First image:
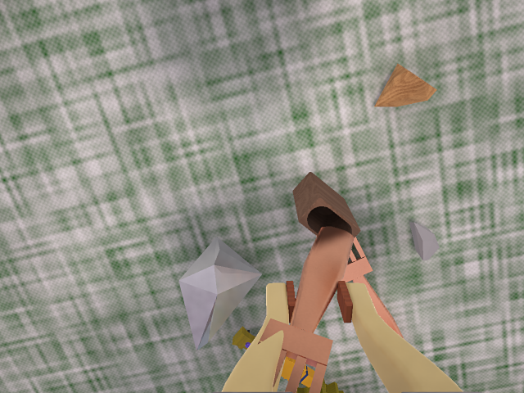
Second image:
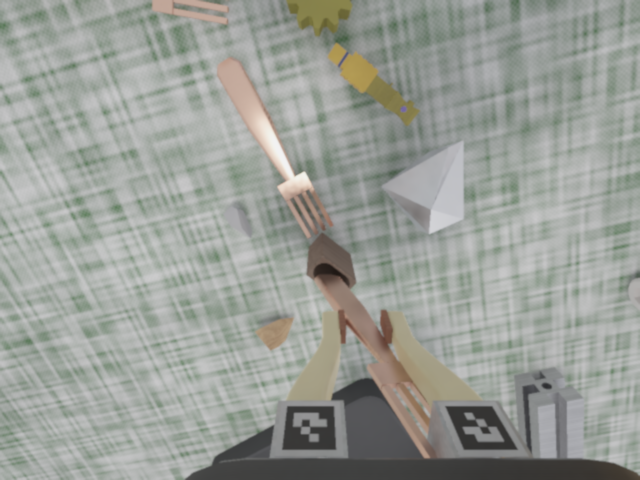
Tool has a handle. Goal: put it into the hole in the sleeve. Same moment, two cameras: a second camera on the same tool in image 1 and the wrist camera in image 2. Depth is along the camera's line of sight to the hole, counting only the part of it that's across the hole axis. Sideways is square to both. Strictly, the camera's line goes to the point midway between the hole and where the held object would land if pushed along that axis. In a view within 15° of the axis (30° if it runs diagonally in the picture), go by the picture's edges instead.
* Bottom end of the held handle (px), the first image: (338, 231)
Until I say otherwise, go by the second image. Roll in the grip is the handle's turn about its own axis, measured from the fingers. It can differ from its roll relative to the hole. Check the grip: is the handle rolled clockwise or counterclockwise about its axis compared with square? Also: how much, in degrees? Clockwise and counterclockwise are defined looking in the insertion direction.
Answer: Clockwise, 10°
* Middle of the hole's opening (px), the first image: (329, 226)
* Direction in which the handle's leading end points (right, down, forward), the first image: [0.31, -0.32, 0.90]
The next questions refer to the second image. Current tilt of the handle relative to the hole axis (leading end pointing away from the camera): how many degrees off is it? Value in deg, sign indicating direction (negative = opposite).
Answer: -1
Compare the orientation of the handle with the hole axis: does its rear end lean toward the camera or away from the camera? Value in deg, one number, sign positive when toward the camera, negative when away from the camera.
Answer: -1
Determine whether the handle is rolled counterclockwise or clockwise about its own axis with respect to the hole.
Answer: Counterclockwise
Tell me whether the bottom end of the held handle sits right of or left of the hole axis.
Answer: Left
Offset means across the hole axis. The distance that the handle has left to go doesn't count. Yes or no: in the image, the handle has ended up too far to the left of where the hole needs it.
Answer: Yes
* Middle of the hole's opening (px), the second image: (331, 278)
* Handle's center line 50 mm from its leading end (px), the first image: (315, 291)
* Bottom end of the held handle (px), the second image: (325, 276)
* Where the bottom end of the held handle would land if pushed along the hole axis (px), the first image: (337, 229)
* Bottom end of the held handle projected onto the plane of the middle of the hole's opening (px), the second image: (325, 275)
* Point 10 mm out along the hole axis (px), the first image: (333, 235)
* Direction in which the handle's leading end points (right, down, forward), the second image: [-0.31, -0.33, 0.89]
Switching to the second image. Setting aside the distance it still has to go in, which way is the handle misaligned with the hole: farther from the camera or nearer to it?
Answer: Nearer
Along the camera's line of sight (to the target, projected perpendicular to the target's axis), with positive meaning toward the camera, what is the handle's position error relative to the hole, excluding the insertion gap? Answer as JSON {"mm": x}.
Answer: {"mm": 2.0}
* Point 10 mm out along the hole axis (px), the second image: (332, 287)
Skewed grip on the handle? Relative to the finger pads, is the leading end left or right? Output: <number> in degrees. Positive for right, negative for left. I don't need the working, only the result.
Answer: -18
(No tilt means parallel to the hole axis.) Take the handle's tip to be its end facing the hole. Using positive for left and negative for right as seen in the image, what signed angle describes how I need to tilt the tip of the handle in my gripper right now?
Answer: -18°
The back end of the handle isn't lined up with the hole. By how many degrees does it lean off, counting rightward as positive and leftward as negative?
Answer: +18°
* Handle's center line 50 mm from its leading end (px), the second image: (364, 329)
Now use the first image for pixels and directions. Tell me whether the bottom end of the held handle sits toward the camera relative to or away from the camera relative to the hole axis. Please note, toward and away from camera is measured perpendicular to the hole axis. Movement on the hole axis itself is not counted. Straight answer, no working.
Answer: Away
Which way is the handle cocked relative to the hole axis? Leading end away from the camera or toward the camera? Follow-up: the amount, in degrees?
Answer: Away, 7°
